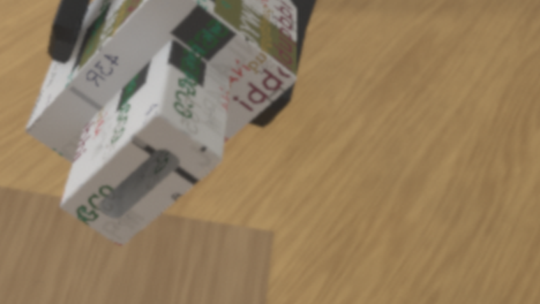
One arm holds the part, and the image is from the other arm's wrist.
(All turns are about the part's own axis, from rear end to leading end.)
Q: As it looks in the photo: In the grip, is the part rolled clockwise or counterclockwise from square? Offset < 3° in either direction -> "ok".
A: clockwise
